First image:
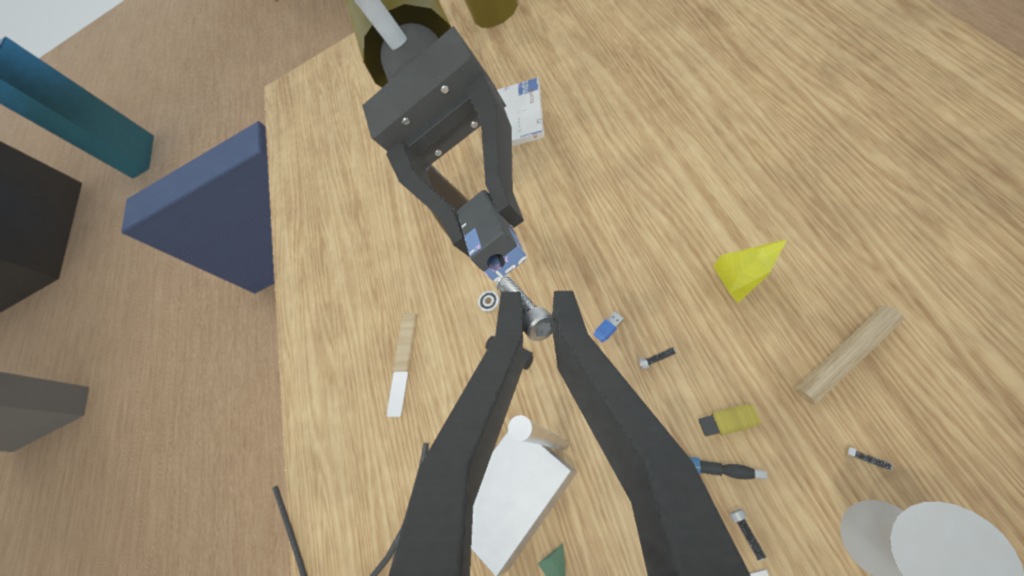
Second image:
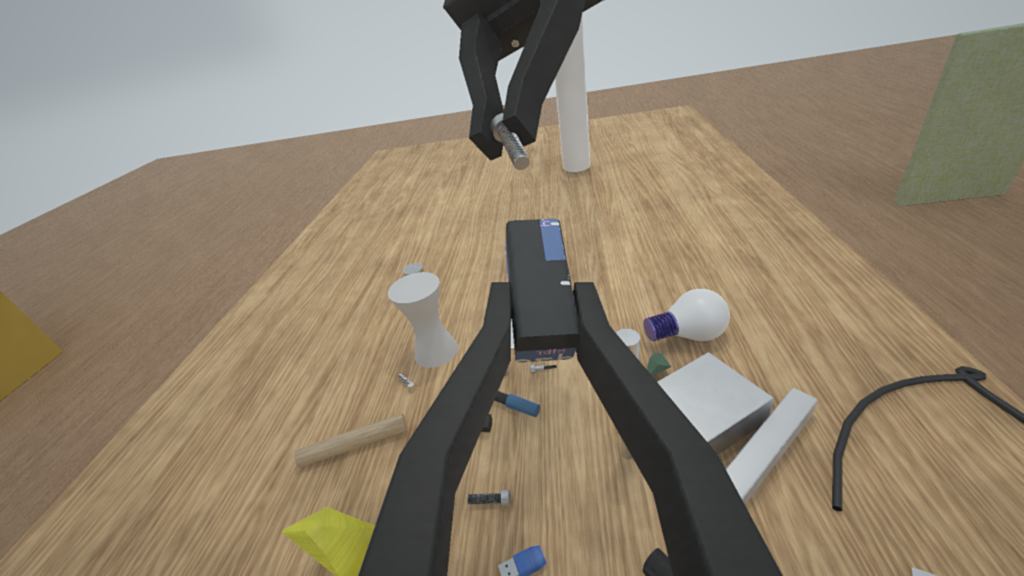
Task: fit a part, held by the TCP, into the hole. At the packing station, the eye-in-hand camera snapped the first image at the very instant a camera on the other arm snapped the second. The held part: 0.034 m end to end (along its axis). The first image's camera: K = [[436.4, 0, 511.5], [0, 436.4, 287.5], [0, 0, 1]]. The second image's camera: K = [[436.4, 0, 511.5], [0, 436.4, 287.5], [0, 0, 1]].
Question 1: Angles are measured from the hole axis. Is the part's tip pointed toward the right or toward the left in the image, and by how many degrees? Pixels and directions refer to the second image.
Toward the right, 12.1°
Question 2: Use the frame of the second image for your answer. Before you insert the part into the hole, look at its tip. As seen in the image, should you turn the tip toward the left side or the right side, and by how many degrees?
The left side, 12.1 degrees
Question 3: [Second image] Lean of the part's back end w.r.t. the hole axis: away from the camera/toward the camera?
away
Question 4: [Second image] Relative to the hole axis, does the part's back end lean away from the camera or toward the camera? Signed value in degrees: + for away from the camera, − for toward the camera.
5.2
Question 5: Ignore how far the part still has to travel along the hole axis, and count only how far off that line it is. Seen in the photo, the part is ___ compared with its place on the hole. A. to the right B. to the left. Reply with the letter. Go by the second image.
B
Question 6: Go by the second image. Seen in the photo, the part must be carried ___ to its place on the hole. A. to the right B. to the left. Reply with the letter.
A
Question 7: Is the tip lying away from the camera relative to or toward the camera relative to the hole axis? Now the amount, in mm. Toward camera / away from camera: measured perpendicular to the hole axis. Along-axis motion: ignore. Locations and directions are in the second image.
11 mm toward
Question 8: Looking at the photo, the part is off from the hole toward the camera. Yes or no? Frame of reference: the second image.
Yes
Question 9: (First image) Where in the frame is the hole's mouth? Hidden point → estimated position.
(496, 262)
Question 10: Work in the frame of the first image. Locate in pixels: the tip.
(503, 283)
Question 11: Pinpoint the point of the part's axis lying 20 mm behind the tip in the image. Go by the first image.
(525, 308)
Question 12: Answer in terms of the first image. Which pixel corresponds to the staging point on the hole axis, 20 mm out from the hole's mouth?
(504, 284)
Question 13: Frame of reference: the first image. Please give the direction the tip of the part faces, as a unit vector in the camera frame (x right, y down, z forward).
[-0.44, -0.51, 0.74]
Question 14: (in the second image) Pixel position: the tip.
(521, 163)
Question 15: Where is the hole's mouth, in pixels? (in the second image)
(536, 235)
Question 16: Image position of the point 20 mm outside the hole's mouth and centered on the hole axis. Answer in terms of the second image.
(531, 201)
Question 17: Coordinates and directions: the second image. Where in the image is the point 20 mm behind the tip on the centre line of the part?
(510, 139)
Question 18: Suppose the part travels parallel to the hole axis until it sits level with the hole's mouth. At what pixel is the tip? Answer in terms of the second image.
(529, 219)
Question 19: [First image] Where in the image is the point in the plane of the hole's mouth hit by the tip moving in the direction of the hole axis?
(489, 244)
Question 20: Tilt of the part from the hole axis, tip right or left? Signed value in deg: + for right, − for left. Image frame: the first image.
-12.9
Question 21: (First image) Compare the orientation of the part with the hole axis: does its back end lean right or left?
right
